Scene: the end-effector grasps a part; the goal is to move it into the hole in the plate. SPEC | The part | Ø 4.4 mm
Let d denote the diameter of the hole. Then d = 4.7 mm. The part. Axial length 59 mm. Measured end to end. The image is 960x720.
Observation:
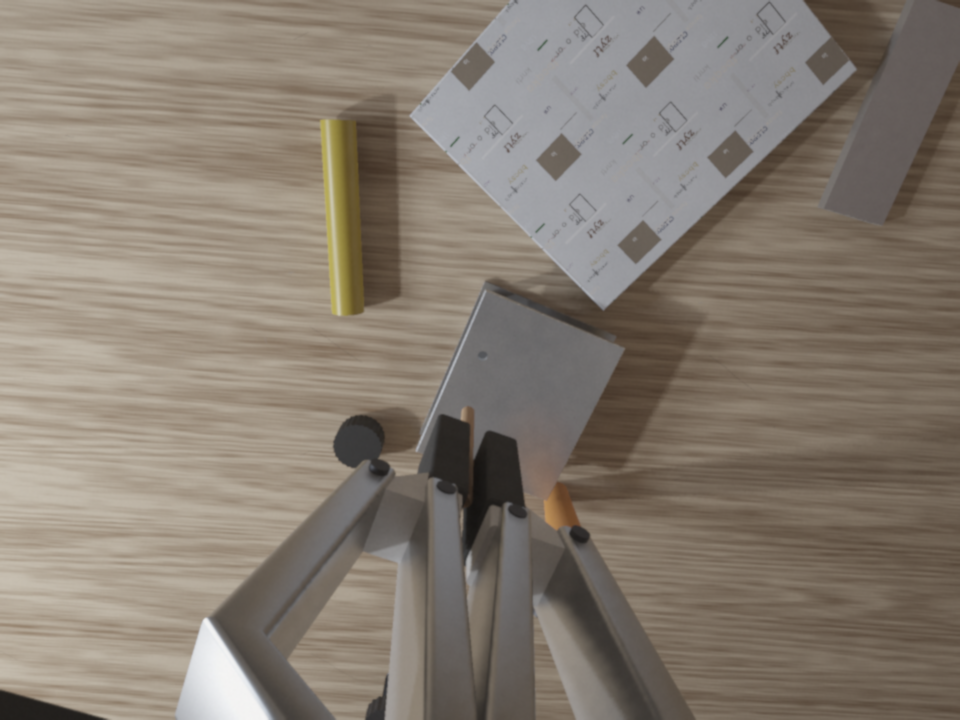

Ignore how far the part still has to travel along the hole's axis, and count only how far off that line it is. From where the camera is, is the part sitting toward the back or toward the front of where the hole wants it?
front
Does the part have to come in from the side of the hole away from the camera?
No
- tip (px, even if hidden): (468, 411)
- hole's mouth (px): (482, 355)
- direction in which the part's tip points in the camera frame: [0.00, -0.31, 0.95]
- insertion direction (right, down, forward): [0.00, -0.31, 0.95]
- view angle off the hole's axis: 17°
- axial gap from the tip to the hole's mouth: 82 mm
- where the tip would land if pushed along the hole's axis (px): (471, 343)
